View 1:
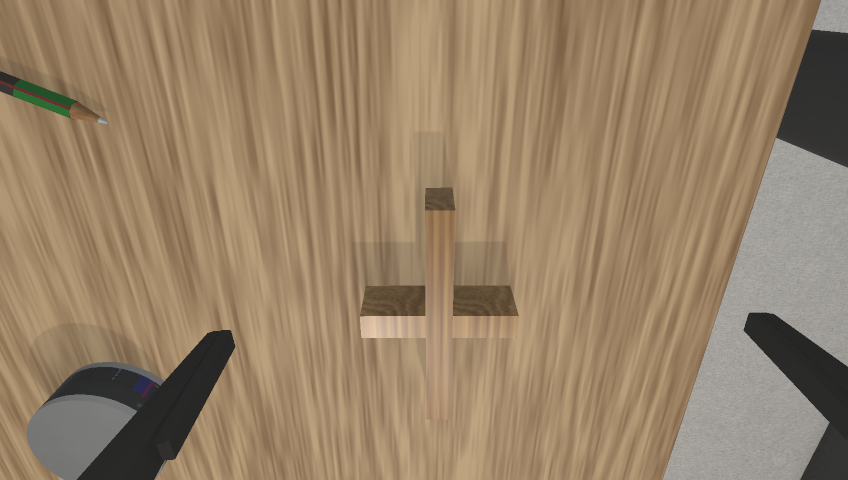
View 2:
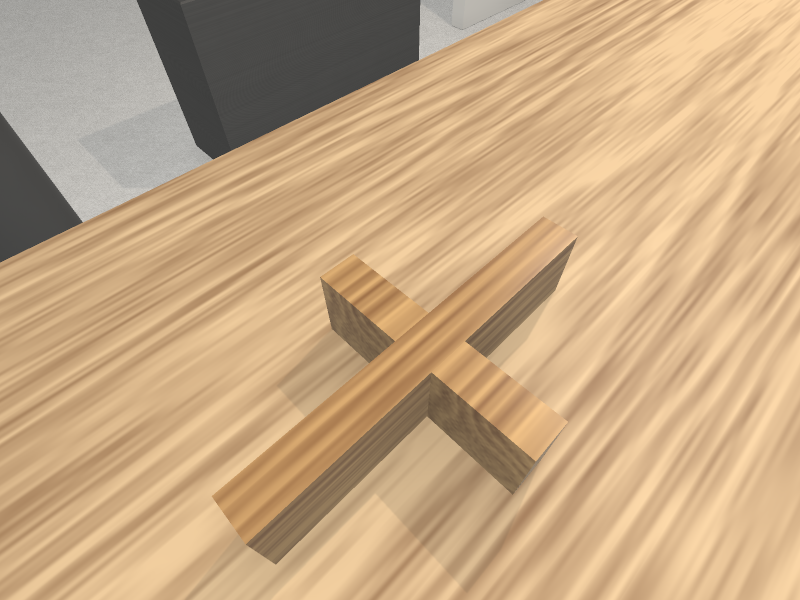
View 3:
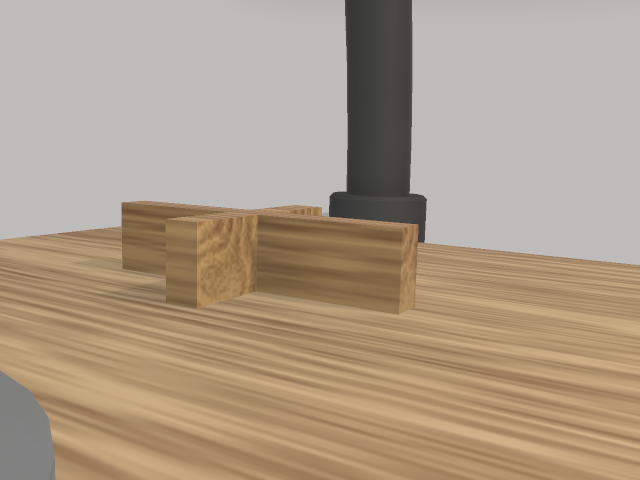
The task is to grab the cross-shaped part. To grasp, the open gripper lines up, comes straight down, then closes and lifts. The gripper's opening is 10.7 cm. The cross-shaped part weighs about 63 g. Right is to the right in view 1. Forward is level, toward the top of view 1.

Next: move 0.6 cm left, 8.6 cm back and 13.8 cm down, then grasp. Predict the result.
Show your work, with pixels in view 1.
Open fingertips: (339, 305) and (537, 298)
Their height above the table: 3.6 cm
Way in: clear.
Between the pads: nothing. They close 0.4 cm short of it.
Answer: The fingers miss it, and close on air.

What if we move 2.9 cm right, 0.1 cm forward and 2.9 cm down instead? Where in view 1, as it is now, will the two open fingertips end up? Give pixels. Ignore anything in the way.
(380, 264) and (793, 249)

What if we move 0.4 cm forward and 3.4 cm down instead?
(275, 247) and (674, 232)

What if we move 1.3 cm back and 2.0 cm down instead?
(269, 330) and (684, 317)

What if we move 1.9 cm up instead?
(196, 405) and (809, 387)
